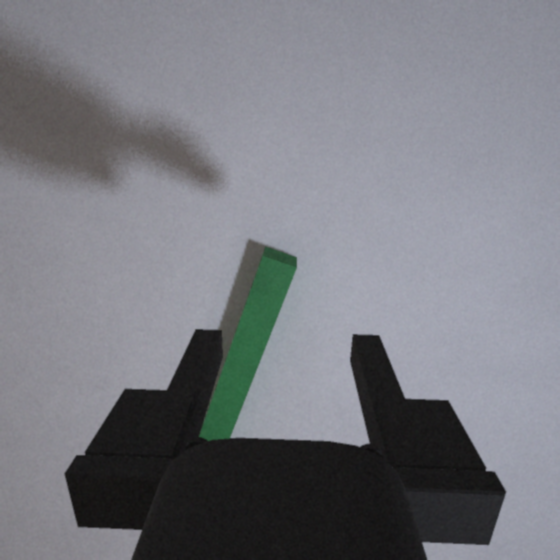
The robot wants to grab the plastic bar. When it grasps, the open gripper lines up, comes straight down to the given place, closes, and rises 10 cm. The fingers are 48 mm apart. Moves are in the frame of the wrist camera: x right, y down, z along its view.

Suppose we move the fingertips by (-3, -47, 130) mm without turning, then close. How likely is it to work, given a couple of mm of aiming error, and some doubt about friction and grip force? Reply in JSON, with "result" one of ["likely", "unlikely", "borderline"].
{"result": "unlikely"}

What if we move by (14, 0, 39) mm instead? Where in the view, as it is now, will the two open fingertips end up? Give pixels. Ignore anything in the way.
(263, 328) and (364, 331)

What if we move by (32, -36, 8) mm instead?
(305, 248) and (427, 251)

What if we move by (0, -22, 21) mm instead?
(230, 282) and (341, 286)

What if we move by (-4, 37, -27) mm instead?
(197, 474) and (353, 481)

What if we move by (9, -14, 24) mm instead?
(251, 301) and (360, 304)

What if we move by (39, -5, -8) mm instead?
(328, 331) and (463, 336)

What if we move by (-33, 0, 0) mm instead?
(136, 341) and (262, 345)
